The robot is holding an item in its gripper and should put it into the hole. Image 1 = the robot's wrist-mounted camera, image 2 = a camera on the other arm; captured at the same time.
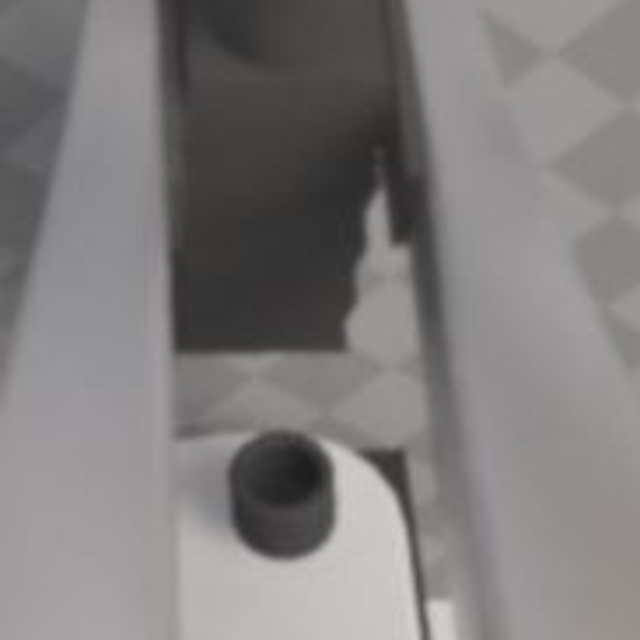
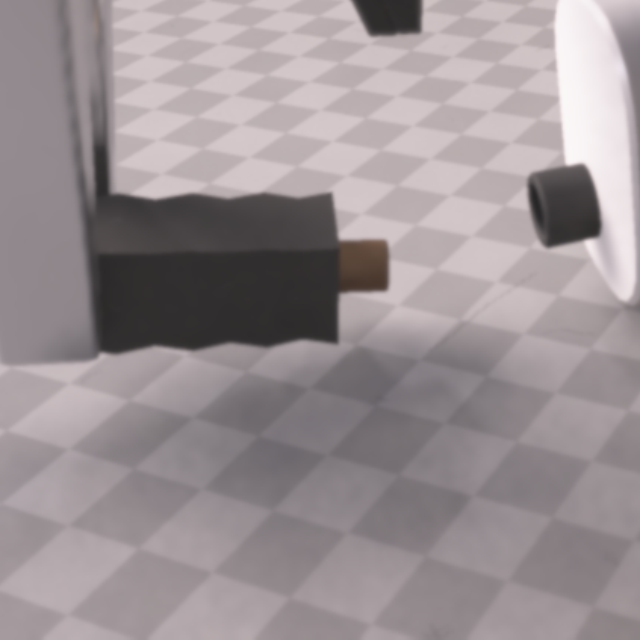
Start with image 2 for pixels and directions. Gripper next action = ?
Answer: Tilt the item's tail end 11° toward the bottom of the picture, pivoting on its tip. Move the item 2.8 mm toward the top of the picture and 0.5 mm to the far side. Then push it straight in.
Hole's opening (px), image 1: [281, 472]
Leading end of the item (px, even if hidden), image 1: [252, 320]
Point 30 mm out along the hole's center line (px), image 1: [271, 265]
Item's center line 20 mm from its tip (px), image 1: [264, 196]
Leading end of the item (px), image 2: [387, 265]
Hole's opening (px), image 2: [536, 211]
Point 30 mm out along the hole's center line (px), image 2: [304, 260]
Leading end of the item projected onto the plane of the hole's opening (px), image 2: [542, 231]
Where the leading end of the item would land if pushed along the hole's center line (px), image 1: [260, 454]

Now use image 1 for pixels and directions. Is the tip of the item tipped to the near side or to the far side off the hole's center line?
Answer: Far side

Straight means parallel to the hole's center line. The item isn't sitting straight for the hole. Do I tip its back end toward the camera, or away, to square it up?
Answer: Away

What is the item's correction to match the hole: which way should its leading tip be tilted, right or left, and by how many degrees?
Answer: Right, 5 degrees

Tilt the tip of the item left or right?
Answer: Right
